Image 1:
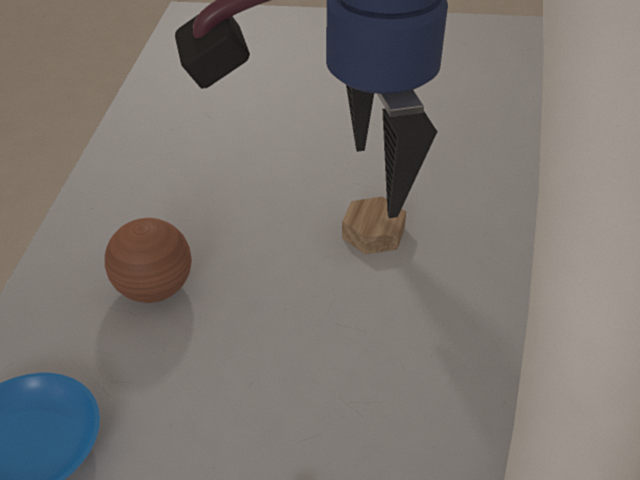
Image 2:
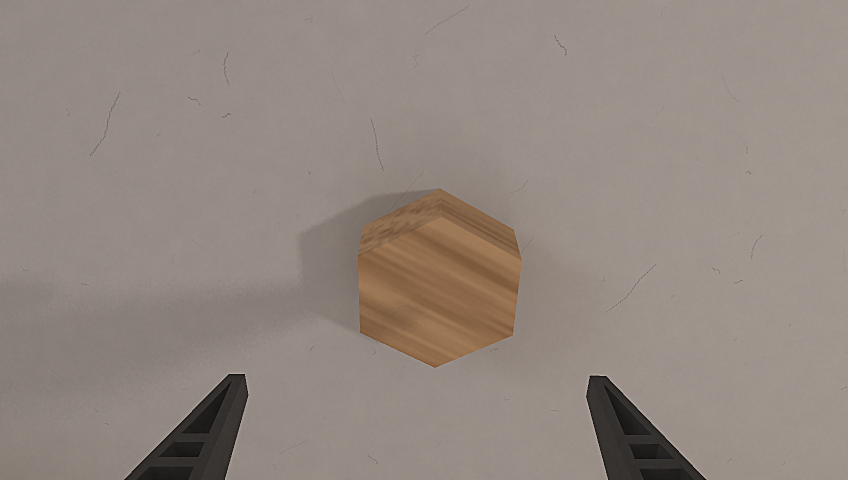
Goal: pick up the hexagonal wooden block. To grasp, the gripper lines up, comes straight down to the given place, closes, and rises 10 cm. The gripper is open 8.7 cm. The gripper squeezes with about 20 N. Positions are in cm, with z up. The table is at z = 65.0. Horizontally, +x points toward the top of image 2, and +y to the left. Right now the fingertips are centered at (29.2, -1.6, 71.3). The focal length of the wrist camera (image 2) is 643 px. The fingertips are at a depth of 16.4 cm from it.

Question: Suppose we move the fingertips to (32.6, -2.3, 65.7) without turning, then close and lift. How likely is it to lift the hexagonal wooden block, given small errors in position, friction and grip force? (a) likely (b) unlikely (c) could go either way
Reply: b

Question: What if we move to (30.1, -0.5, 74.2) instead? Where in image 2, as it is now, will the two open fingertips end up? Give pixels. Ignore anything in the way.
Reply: (154, 451) and (569, 452)

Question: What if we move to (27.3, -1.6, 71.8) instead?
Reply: (252, 450) and (582, 451)

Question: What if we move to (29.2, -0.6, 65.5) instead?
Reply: (259, 262) and (519, 264)

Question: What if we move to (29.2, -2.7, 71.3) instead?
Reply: (291, 384) and (632, 386)
